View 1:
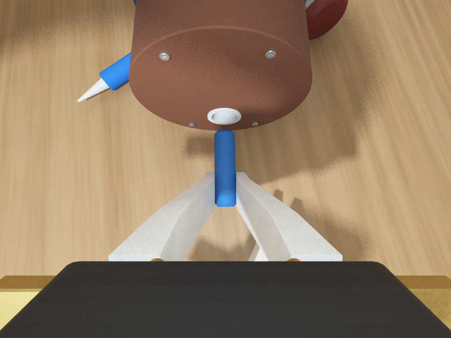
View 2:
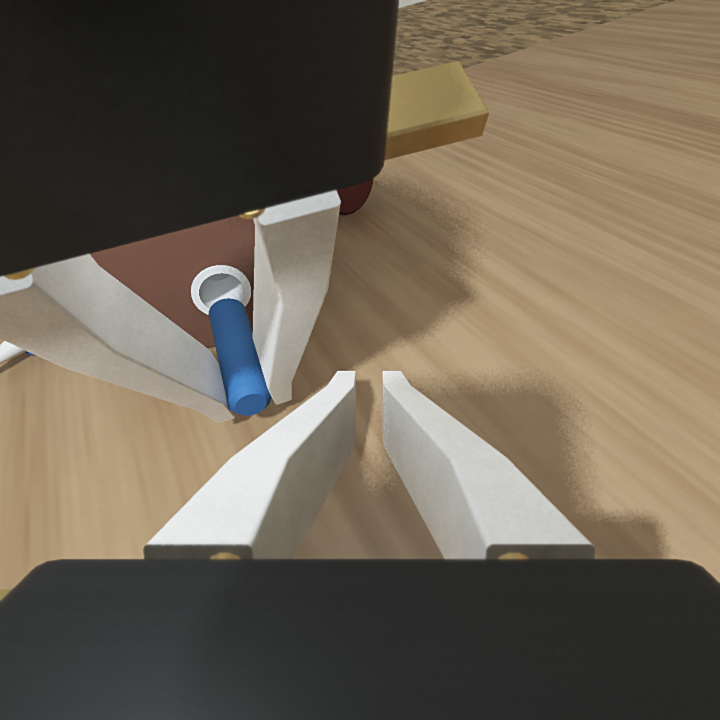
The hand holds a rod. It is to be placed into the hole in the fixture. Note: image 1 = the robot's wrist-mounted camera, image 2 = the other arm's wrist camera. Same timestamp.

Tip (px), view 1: (224, 131)
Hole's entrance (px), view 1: (224, 117)
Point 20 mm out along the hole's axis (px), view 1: (224, 145)
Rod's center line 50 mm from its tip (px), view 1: (225, 205)
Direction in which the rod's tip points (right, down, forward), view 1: [-0.02, -0.99, 0.15]
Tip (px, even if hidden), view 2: (226, 310)
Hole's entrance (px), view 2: (221, 292)
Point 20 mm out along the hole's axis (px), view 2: (227, 320)
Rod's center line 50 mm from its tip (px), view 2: (250, 402)
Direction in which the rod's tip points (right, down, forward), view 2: [-0.34, -0.67, 0.66]
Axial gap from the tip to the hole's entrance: 9.4 mm
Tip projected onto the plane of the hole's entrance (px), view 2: (223, 297)
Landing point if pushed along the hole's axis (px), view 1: (224, 119)
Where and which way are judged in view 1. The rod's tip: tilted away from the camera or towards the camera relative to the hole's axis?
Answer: Towards
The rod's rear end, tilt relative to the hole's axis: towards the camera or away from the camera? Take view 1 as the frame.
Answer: Away
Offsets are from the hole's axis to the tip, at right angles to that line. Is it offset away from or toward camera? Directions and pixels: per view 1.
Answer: Away
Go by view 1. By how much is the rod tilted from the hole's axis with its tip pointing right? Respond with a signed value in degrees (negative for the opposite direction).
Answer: -1
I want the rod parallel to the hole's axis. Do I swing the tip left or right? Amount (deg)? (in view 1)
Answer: Right, 1°
